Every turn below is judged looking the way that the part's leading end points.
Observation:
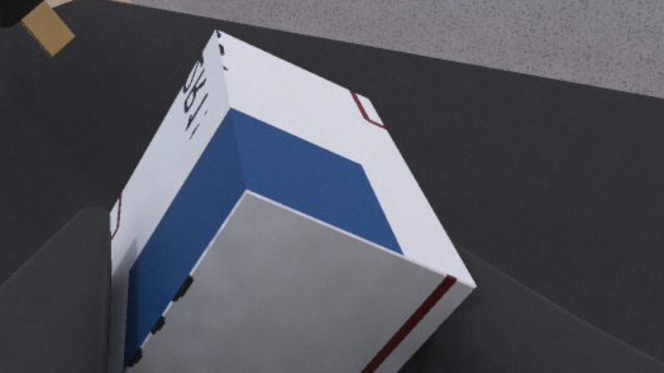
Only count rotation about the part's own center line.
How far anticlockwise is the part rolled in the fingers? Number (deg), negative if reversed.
-25
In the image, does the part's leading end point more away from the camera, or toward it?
away
